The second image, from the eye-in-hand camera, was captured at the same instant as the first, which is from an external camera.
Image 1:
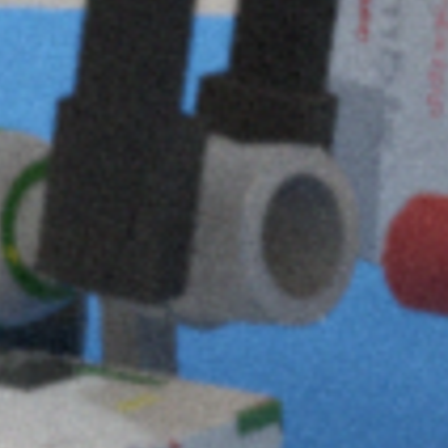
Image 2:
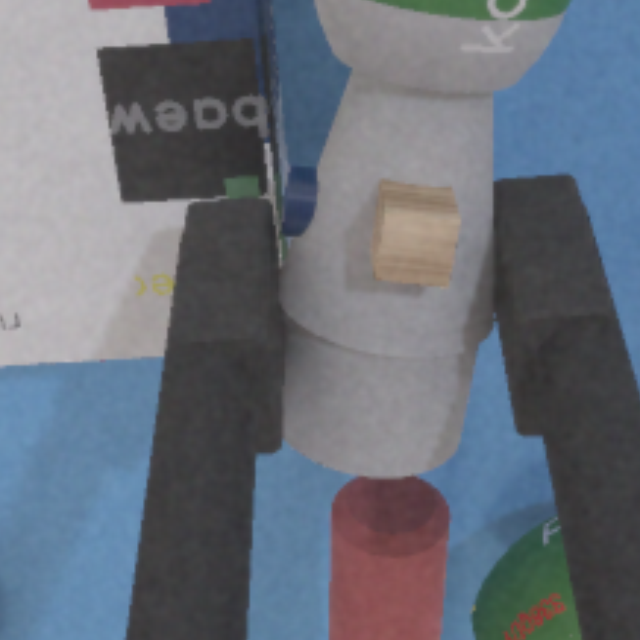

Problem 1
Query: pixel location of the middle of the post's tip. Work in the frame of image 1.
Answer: (405, 249)

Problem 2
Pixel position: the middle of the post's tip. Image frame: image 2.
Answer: (391, 501)

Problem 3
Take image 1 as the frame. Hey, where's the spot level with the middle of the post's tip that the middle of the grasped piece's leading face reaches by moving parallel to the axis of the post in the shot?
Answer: (389, 251)

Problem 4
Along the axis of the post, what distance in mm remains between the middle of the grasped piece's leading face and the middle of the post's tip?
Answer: 11.4 mm

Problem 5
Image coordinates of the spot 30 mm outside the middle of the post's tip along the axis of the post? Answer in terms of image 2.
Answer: (402, 275)

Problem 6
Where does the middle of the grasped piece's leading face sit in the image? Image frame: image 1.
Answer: (303, 236)

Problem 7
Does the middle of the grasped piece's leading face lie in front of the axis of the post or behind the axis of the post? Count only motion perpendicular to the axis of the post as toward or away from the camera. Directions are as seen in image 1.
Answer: in front

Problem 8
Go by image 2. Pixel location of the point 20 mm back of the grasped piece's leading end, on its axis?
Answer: (393, 252)

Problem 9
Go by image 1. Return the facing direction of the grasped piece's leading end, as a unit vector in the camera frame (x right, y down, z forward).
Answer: [0.72, 0.04, -0.70]

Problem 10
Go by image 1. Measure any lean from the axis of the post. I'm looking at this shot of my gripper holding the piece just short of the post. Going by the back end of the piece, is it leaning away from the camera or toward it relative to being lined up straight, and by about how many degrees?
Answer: Away from the camera, 8.3°

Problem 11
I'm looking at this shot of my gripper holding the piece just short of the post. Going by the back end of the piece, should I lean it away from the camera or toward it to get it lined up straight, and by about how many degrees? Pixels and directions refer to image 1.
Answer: Toward the camera, 8.3°

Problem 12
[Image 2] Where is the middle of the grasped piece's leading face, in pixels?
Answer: (365, 421)

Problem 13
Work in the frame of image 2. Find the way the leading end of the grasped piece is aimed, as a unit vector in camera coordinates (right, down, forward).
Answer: [-0.13, 0.93, 0.33]

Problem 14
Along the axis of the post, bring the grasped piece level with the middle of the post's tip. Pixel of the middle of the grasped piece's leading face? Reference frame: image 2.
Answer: (362, 501)

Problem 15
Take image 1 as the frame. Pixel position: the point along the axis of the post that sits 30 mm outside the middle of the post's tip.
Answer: (186, 212)

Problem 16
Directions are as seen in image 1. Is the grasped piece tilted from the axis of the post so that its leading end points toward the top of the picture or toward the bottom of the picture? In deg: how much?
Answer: 6.0° up

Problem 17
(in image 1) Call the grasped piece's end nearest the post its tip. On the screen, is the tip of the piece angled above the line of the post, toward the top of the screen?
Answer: Yes
